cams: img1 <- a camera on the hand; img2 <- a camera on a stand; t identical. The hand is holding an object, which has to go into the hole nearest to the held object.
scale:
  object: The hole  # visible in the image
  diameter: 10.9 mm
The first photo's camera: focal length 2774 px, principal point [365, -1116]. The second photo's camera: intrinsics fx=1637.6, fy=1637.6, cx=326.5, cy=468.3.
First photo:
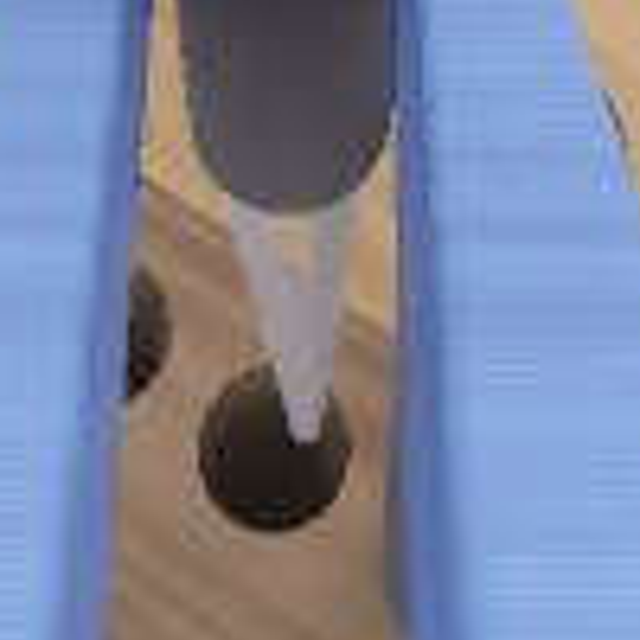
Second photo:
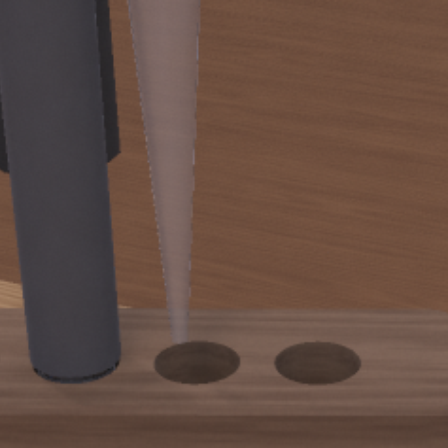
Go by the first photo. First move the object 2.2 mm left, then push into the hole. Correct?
Yes. It's already straight, so go ahead.
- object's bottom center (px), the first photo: [305, 426]
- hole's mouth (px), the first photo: [274, 447]
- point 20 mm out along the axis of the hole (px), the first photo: [273, 339]
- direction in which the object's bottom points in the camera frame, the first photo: [0.00, 0.71, 0.70]
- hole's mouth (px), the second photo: [197, 362]
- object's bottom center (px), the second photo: [180, 340]
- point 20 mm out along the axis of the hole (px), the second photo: [190, 216]
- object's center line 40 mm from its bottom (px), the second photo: [164, 18]
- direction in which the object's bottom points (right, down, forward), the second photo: [0.00, 0.86, 0.52]
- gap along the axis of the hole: 3.9 mm
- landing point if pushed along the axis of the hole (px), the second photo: [181, 367]
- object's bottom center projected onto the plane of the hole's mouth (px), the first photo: [305, 446]

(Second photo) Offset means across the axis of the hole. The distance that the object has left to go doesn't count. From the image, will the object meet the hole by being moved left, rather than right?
No
